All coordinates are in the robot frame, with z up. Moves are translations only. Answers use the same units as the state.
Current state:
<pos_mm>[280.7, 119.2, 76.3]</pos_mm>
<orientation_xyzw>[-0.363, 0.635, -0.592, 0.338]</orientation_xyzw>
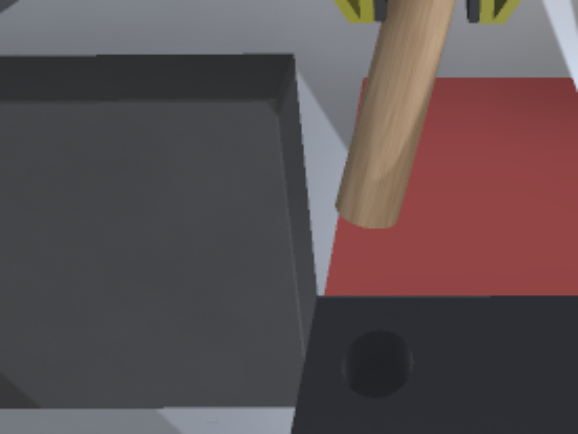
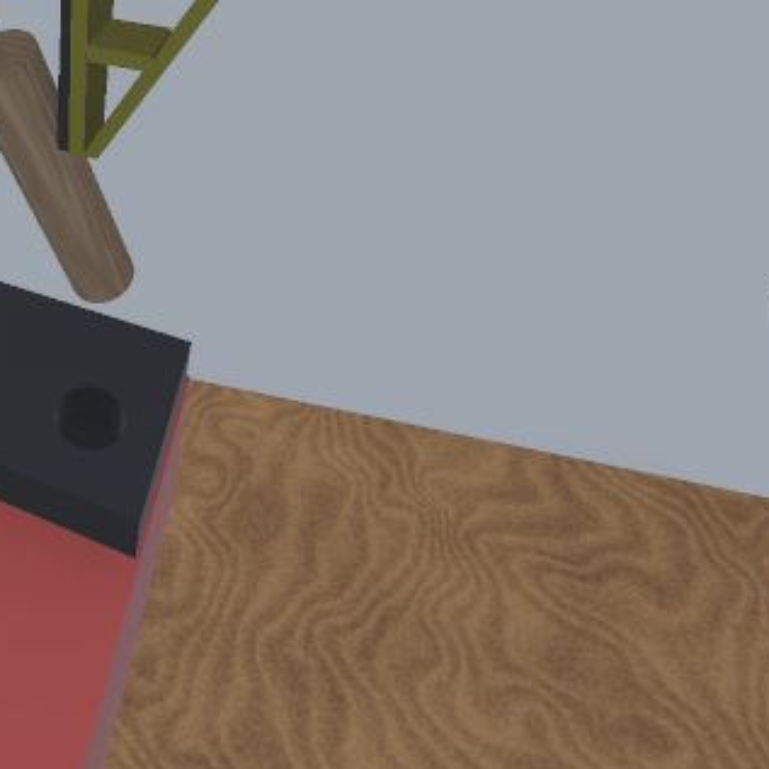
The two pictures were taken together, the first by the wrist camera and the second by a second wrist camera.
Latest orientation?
[-0.363, 0.635, -0.592, 0.338]
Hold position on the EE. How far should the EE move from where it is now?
[0.0, 0.0, 0.0]
